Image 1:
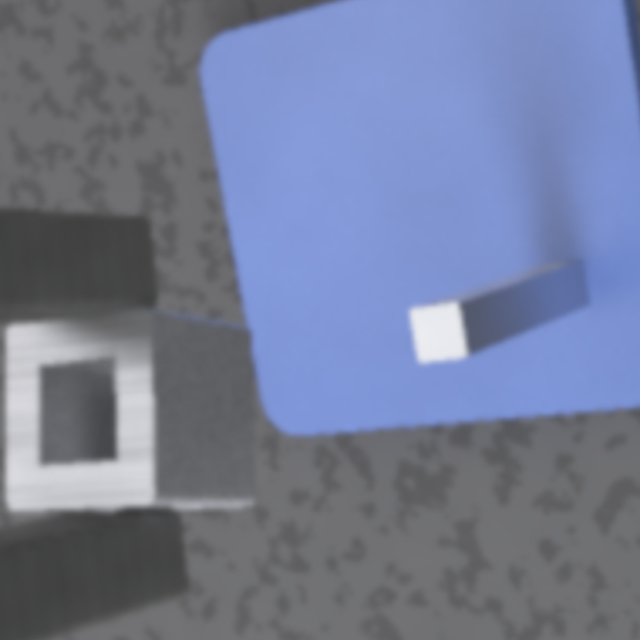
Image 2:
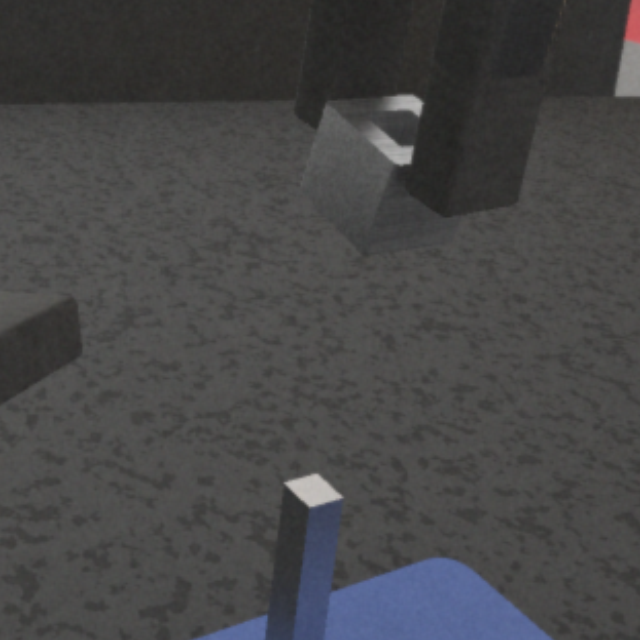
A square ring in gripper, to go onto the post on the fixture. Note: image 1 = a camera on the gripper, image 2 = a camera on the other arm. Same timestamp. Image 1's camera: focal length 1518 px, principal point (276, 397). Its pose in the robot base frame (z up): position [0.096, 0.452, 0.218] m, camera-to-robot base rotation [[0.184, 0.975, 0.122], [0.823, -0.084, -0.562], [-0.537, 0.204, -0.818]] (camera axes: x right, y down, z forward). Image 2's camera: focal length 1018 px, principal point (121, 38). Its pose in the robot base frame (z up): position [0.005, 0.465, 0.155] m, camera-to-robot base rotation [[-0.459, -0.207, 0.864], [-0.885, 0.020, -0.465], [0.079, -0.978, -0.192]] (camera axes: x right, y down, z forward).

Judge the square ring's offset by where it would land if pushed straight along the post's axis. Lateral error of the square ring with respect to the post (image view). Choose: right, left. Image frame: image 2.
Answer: Right

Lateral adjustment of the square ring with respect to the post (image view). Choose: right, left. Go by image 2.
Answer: Left

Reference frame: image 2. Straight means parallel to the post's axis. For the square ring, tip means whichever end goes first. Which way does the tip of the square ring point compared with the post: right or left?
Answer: Left

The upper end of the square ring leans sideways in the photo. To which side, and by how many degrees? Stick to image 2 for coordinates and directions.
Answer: Right, 10°

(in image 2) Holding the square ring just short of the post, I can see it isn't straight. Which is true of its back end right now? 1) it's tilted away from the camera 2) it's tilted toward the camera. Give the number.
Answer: 2

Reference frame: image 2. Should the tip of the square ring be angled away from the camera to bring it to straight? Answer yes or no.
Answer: no

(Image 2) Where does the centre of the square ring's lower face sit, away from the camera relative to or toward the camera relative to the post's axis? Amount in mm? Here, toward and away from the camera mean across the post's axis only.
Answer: 3.9 mm away
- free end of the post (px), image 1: (438, 333)
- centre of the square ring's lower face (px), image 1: (183, 420)
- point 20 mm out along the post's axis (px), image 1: (355, 364)
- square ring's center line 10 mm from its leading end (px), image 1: (117, 415)
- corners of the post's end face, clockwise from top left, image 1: (409, 309), (457, 302), (467, 356), (419, 362)
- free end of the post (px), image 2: (313, 490)
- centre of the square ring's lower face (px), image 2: (374, 215)
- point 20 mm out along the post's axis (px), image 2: (328, 373)
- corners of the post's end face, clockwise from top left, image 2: (284, 482), (317, 473), (343, 497), (309, 507)
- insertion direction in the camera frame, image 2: [-0.08, 0.98, 0.19]
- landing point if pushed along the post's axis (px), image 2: (338, 481)
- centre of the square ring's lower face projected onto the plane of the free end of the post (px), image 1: (400, 341)
